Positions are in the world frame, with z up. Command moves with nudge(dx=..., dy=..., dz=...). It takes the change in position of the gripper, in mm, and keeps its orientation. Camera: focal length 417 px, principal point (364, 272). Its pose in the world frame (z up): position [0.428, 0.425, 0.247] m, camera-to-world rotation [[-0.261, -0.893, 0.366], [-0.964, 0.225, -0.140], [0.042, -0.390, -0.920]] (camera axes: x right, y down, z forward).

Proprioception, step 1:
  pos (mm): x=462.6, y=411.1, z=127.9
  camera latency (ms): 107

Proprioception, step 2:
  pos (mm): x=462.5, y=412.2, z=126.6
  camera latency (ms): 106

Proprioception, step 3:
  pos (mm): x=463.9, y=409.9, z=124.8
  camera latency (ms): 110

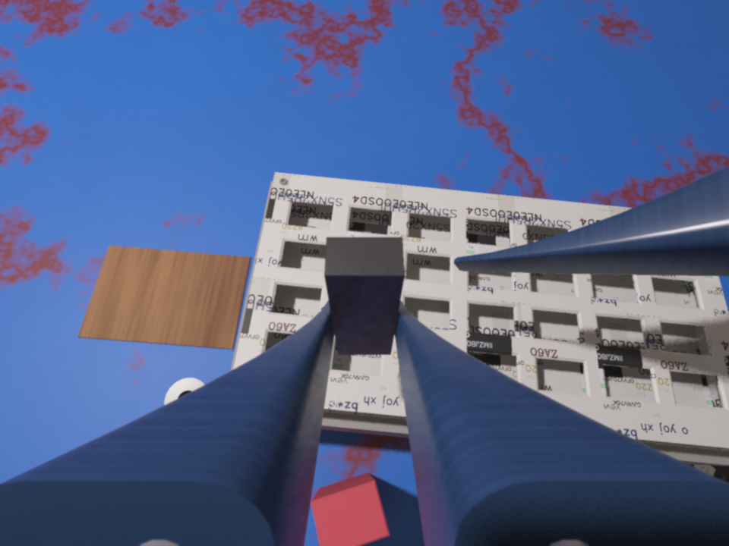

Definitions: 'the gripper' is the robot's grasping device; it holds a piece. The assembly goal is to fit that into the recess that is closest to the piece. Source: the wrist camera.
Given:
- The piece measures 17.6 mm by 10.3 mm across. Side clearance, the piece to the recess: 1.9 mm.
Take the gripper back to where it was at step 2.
nudge(dx=-1.4, dy=2.3, dz=1.8)
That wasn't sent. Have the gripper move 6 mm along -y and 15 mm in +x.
nudge(dx=15.0, dy=-6.0, dz=0.0)
